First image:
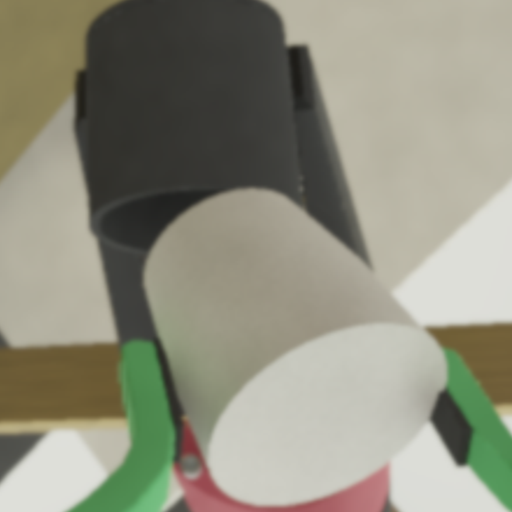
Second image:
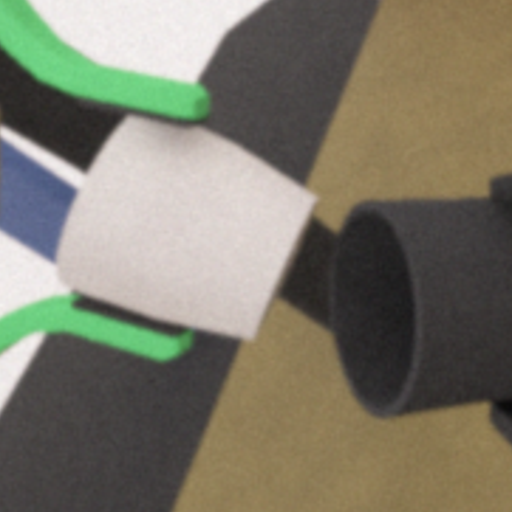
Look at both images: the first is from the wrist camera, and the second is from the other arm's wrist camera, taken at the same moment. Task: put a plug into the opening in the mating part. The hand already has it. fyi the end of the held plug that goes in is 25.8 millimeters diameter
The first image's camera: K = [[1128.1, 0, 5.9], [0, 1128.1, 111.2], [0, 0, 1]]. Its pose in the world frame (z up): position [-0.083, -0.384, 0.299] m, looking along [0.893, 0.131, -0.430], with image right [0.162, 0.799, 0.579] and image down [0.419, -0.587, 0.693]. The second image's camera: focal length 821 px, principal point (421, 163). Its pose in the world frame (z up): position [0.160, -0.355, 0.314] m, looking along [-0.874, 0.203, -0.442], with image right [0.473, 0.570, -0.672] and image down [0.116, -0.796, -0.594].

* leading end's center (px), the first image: (225, 257)
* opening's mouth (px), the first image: (194, 224)
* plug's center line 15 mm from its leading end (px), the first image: (281, 344)
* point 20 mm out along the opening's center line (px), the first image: (203, 372)
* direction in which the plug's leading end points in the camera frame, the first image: [-0.27, -0.55, 0.79]
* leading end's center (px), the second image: (286, 268)
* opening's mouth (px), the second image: (370, 307)
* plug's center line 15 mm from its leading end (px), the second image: (186, 225)
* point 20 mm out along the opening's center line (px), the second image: (221, 321)
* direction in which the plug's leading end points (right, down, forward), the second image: [0.91, 0.40, 0.05]
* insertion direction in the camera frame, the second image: [0.88, 0.00, 0.48]
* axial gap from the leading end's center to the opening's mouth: 8 mm
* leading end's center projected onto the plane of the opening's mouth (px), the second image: (340, 264)
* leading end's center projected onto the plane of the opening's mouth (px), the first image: (221, 195)

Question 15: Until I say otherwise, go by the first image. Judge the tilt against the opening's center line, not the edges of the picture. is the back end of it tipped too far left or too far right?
right

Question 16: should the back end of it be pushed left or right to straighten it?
left

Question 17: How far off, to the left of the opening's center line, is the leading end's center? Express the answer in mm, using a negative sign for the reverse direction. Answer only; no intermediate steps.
-4

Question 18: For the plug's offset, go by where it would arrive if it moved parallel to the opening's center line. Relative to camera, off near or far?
Near

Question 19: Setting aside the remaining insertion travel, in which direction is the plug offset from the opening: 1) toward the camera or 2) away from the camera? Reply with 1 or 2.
1

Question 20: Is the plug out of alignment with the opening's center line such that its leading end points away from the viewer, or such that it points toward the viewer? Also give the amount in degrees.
27° away

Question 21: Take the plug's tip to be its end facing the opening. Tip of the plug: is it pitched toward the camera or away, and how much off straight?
Away, 27°

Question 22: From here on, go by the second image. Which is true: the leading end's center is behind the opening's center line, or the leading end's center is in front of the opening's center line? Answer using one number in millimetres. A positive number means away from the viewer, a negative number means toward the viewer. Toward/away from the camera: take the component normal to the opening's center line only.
+9

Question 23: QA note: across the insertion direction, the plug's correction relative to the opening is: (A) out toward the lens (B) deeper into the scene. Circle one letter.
A
